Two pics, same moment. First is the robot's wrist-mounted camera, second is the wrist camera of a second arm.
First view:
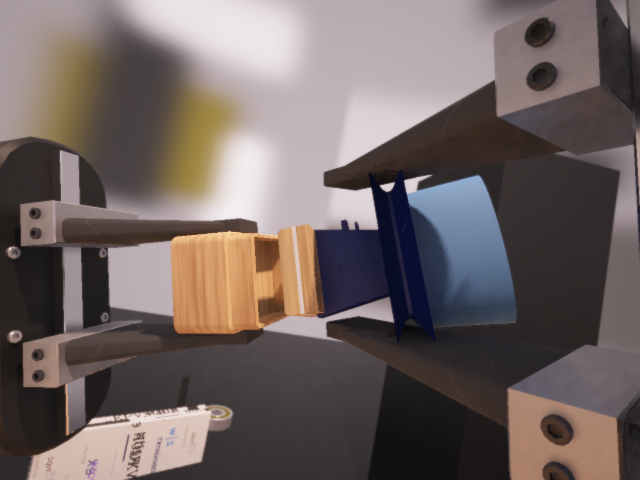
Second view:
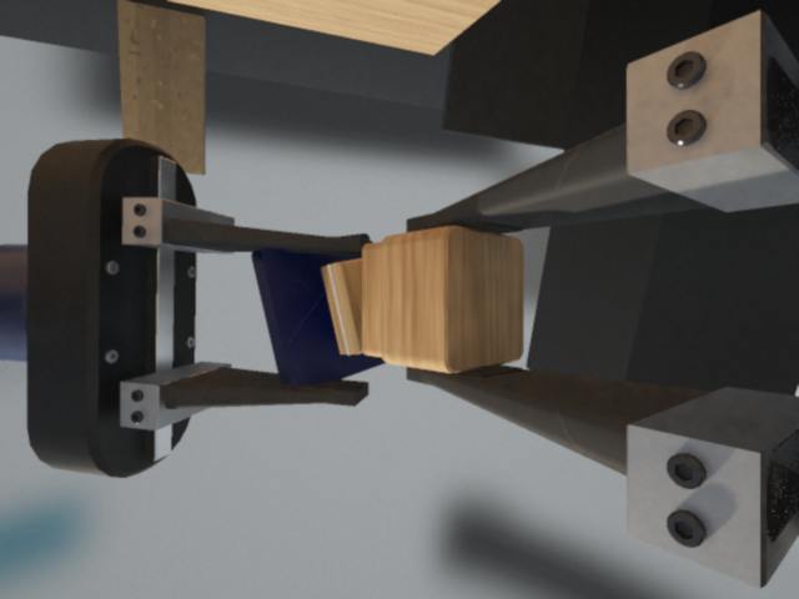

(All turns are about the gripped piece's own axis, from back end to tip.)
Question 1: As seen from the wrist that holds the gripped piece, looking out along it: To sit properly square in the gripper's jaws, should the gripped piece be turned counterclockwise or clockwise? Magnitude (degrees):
counterclockwise, 12 degrees
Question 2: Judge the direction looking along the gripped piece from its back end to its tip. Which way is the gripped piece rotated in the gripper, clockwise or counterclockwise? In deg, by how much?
clockwise, 12 degrees
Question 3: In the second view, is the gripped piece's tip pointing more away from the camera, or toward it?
toward
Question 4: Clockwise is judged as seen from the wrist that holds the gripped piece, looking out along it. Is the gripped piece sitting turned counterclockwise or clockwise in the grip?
clockwise
